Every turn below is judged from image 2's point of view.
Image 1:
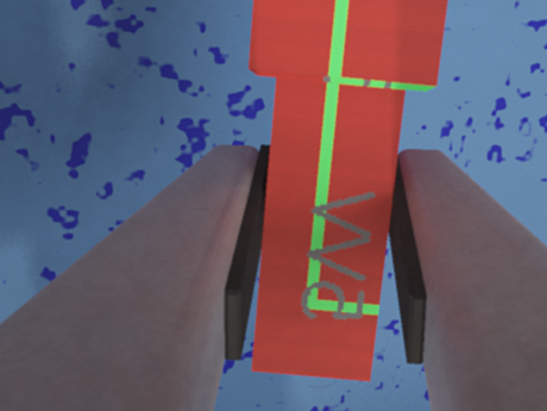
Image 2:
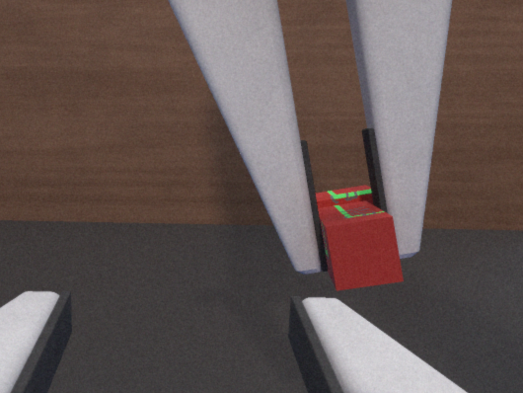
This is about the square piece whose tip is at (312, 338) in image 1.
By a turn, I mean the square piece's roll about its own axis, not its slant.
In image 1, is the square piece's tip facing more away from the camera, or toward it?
Away
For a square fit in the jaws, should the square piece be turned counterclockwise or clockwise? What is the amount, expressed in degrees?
0 deg
